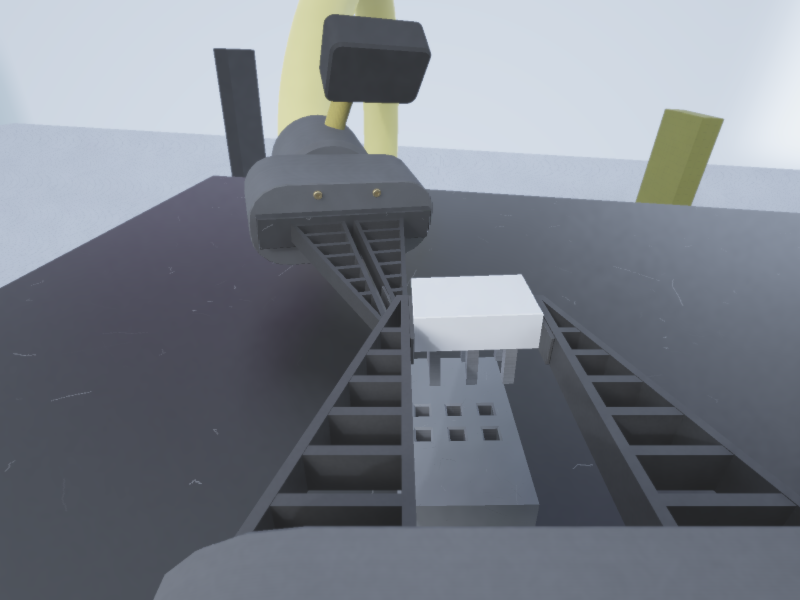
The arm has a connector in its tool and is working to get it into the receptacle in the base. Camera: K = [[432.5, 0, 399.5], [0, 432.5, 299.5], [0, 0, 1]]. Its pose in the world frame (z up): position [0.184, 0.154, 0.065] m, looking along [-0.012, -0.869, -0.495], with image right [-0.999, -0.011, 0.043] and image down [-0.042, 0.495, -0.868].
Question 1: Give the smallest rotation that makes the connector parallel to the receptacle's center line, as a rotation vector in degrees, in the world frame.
[0, 0, 0]
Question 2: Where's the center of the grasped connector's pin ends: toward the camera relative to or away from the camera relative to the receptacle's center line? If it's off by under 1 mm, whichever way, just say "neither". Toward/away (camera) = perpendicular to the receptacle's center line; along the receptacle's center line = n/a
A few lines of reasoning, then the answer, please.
Leading end at (468, 369), receptacle at (455, 421)
Gap along the axis ≈ 22.7 mm
Pushed straight in, it lands at (465, 418)
Its miss has a component of 4.0 px away from the camera
Scale that way ≈ 1.98 px/mm
Offset = 4.0 / 1.98 = 2.0 mm
Answer: away
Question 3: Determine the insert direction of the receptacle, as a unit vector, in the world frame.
[-0.08, 0.00, -1.00]
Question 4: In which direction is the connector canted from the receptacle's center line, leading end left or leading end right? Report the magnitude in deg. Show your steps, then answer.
Leading end at (468, 369)
20 mm back along its center line: (470, 320)
If it were straight, that would be at (470, 320)
The difference has a component of 0.1 px left
At about 3.15 px/mm, that's 0.1 / 3.15 = 0.0 mm
Its tail end leans asin(0.0 / 20) = 0° that way
Answer: 0 degrees
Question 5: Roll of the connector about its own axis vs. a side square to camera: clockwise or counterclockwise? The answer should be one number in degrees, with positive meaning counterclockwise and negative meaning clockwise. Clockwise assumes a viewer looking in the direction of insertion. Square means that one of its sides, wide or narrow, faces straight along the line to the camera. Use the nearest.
10
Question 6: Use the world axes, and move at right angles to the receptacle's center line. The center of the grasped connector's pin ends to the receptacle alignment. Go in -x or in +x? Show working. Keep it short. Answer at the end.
Move right ≈ -3.6 mm, along [-0.99, 0.14, 0.08]
Move away from the camera ≈ -2.0 mm, along [-0.14, -0.99, 0.01]
x: -3.6 × -0.99 + -2.0 × -0.14 = 3.8 mm
Answer: +x
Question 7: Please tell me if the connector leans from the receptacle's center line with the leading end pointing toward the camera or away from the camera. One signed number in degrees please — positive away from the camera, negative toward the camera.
0
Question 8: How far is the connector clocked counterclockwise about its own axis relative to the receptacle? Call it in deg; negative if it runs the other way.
1
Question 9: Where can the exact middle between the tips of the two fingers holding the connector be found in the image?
(468, 307)
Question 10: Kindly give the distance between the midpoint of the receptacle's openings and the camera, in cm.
16.6 cm
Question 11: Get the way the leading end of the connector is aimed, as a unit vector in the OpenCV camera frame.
[0.04, 0.87, 0.50]
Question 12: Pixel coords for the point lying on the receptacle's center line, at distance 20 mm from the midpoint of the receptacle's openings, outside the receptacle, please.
(457, 378)
